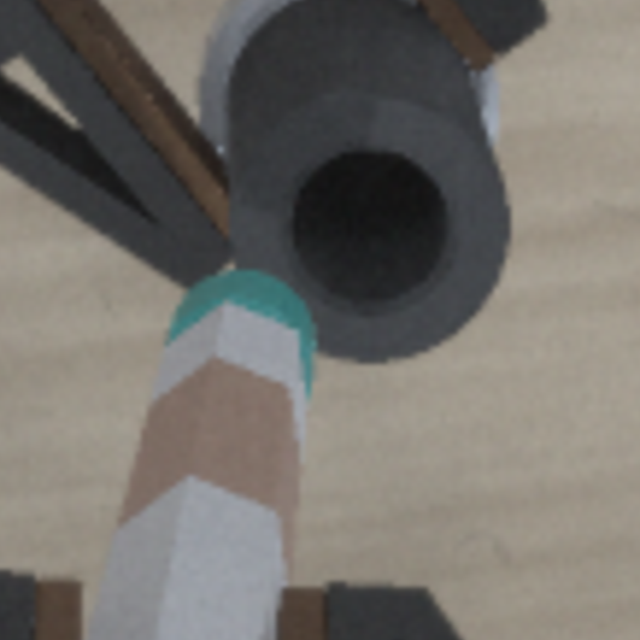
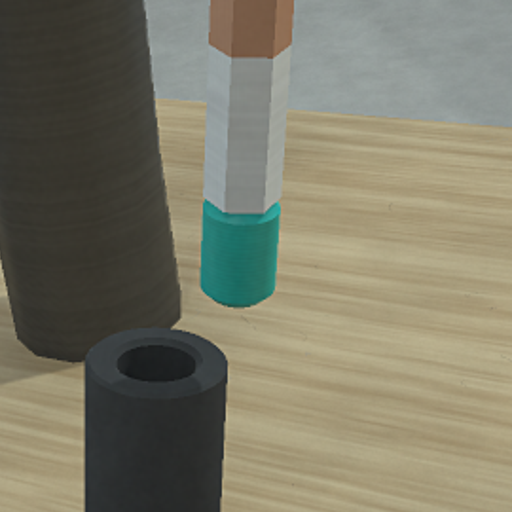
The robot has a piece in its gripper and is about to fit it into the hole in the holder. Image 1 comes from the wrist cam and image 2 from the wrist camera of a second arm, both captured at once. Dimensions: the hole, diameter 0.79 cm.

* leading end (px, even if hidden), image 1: [242, 339]
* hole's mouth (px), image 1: [370, 228]
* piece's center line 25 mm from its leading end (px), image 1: [225, 434]
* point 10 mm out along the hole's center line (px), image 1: [378, 270]
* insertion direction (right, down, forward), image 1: [0.01, -0.17, 0.99]
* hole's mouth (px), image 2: [156, 359]
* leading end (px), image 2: [237, 293]
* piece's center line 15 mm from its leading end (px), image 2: [244, 152]
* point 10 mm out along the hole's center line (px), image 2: [158, 267]
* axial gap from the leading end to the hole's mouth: 7.8 mm
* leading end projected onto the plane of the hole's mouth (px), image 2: [233, 364]
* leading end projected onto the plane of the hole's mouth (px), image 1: [240, 304]
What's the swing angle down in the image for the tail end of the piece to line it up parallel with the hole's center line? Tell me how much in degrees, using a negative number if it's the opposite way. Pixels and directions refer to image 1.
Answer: +3.6
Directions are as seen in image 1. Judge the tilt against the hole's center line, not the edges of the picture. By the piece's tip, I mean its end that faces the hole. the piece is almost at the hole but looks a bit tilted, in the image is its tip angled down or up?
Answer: its tip is angled down.
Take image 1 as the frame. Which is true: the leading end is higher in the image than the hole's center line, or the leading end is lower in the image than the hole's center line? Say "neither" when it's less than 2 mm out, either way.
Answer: lower
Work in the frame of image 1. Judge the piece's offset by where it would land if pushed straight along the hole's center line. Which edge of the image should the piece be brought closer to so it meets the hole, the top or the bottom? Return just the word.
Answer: top
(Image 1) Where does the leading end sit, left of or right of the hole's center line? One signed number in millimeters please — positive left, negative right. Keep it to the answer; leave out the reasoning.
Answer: +6.5
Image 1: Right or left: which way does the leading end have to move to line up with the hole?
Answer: right
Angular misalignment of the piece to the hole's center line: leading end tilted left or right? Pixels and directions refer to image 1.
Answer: right
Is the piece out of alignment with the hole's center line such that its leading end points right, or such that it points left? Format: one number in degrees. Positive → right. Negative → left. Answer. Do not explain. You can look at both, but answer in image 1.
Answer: +2.4
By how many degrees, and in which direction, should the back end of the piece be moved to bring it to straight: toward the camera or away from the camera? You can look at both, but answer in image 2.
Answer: 4.3°, away from the camera
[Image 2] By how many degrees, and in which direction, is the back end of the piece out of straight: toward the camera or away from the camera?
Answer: 4.3°, toward the camera
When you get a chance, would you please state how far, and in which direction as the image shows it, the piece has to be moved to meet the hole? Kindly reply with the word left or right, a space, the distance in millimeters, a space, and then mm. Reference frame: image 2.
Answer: left 7.6 mm
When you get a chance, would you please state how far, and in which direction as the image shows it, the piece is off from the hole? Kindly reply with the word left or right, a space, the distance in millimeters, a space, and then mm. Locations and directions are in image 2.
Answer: right 7.6 mm
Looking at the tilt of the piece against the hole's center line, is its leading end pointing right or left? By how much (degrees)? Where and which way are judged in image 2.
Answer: 0.2 degrees right
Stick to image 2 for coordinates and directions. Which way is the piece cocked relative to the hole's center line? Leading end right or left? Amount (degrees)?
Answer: 0.2 degrees right
